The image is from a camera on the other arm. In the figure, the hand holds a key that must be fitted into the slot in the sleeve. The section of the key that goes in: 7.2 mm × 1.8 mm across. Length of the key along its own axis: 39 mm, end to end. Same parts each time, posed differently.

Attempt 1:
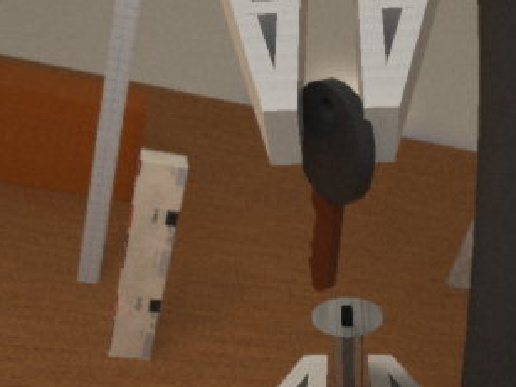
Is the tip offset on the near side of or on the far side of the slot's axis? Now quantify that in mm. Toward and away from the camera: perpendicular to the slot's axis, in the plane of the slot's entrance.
0.0 mm

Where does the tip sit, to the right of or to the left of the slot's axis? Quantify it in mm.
Left, 4.9 mm

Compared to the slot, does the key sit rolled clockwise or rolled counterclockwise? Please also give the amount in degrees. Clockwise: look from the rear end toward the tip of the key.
Counterclockwise, 31.5 degrees

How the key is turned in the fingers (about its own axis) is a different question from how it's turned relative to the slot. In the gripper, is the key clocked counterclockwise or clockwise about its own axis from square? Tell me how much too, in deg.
Counterclockwise, 31.0 degrees

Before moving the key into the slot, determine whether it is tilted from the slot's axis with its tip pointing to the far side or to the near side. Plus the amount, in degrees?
Far side, 10.8 degrees

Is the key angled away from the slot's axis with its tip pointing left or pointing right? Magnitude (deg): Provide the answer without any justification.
Left, 5.8 degrees
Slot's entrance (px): (347, 316)
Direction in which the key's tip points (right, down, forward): [-0.04, 0.83, 0.56]

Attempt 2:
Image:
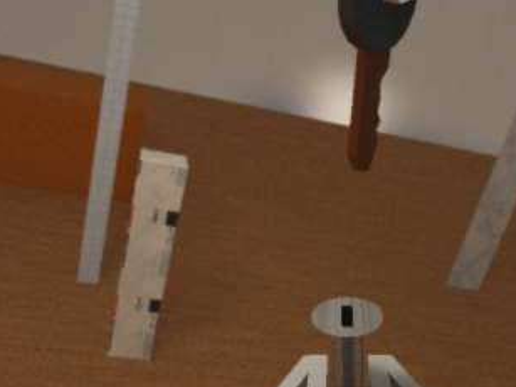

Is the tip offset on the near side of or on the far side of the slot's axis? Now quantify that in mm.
Far side, 2.8 mm

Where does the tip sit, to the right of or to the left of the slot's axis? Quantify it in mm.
Right, 2.8 mm

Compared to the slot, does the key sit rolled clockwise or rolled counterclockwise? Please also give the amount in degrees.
Clockwise, 35.4 degrees

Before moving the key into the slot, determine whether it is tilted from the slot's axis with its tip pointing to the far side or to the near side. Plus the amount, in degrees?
Near side, 0.6 degrees

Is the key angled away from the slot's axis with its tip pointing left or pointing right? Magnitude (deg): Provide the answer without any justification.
Left, 6.2 degrees
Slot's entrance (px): (347, 316)
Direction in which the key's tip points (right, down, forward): [-0.06, 0.92, 0.39]

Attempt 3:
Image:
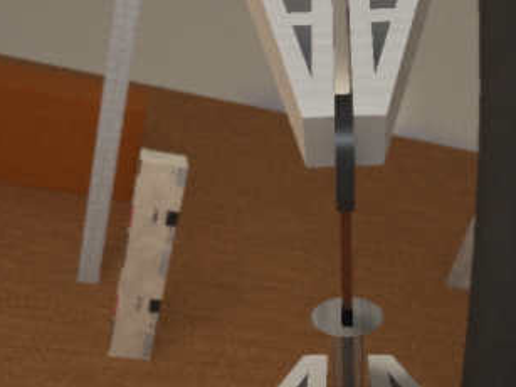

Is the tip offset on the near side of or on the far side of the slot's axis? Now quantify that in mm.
0.0 mm

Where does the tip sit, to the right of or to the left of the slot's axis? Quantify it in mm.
0.0 mm

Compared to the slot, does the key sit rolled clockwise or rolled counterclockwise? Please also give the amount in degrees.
0.0 degrees

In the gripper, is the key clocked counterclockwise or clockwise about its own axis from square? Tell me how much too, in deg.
0.0 degrees

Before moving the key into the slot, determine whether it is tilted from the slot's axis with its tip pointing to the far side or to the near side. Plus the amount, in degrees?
0.0 degrees

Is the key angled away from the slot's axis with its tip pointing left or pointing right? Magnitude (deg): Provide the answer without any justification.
0.0 degrees
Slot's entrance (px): (347, 316)
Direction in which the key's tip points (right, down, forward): [0.05, 0.92, 0.39]

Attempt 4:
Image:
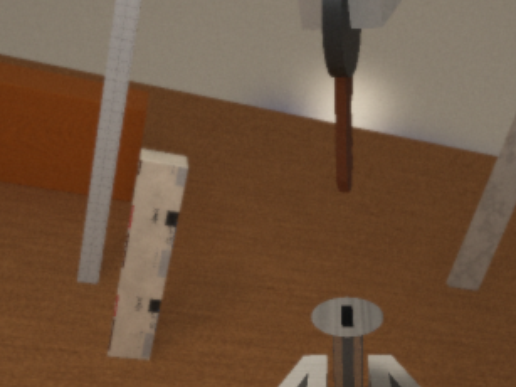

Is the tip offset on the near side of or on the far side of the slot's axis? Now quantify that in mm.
Far side, 4.2 mm

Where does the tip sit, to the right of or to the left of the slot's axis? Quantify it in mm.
Right, 0.1 mm

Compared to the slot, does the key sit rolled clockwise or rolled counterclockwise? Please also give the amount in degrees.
Clockwise, 11.2 degrees

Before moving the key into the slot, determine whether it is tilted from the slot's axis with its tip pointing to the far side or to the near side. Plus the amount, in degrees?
Far side, 0.1 degrees

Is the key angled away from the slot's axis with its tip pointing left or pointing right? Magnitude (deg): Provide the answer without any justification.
Left, 0.3 degrees
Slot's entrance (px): (347, 316)
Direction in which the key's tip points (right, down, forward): [0.05, 0.92, 0.40]

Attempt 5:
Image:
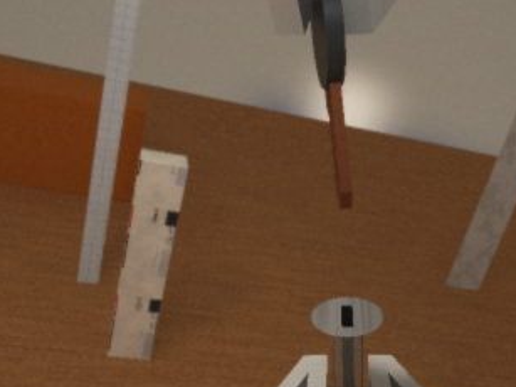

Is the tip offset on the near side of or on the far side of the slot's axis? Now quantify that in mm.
Near side, 1.2 mm

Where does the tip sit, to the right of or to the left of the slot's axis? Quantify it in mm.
0.0 mm

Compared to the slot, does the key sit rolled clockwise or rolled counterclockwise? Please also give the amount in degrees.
Counterclockwise, 8.5 degrees

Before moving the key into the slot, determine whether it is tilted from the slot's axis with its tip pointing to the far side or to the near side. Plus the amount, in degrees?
Near side, 14.9 degrees

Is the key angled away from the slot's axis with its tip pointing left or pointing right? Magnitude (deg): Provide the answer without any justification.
Right, 4.9 degrees
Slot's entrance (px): (347, 316)
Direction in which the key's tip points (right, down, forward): [0.12, 0.98, 0.14]
